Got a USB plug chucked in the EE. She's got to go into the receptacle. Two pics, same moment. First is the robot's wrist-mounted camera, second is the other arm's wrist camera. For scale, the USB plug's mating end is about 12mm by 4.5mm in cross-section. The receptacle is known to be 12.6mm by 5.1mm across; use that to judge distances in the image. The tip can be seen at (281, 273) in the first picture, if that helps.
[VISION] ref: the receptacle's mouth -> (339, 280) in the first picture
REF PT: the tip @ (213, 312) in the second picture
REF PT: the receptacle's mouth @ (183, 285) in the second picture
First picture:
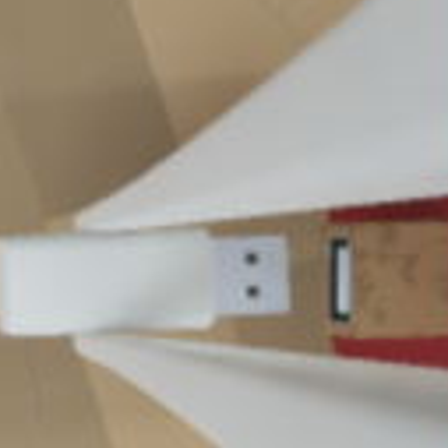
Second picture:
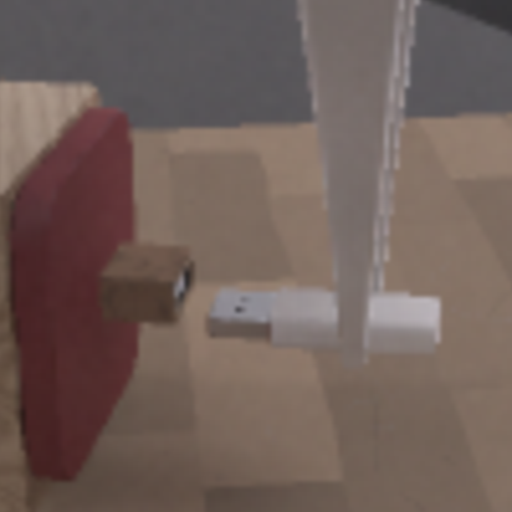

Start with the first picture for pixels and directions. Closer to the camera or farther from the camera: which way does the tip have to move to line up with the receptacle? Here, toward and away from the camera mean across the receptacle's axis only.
closer
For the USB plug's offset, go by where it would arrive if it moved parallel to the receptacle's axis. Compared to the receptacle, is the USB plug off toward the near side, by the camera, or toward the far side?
Toward the far side, 4.7 mm.
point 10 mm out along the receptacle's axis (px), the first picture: (273, 281)
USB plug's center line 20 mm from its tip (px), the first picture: (153, 279)
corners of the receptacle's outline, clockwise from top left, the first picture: (328, 239), (348, 238), (349, 322), (330, 320)
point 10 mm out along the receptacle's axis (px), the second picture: (233, 289)
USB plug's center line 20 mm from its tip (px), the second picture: (314, 319)
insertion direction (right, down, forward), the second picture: [-0.98, -0.04, 0.22]
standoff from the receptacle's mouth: 6.2 mm
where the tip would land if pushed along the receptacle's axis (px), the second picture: (183, 309)
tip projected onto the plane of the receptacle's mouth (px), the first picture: (321, 272)
